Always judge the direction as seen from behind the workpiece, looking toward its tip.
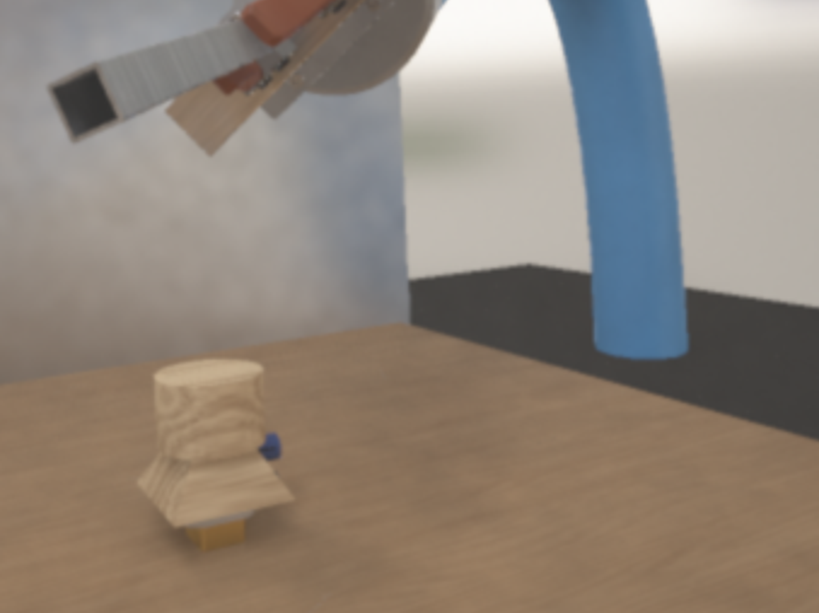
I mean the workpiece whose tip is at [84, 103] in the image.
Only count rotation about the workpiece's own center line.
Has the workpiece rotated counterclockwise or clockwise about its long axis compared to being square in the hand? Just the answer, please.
counterclockwise

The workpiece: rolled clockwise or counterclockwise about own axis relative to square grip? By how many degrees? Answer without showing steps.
counterclockwise, 21.4°
